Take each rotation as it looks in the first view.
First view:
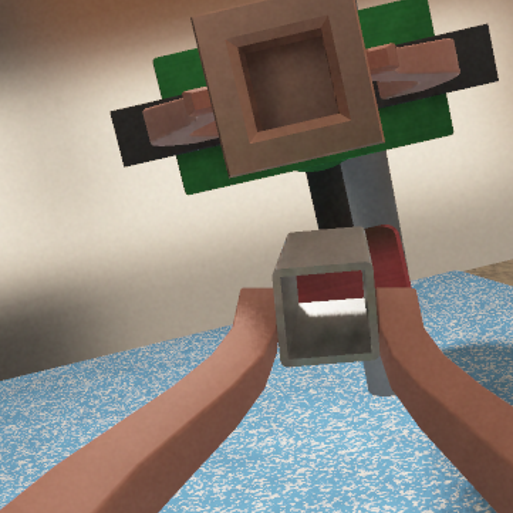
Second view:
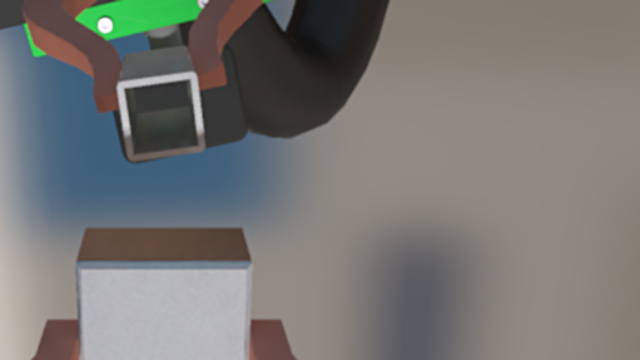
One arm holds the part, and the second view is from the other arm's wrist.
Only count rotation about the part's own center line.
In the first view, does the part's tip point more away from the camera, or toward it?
away
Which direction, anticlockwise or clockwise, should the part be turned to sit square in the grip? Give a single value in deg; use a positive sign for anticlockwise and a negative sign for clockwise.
-5
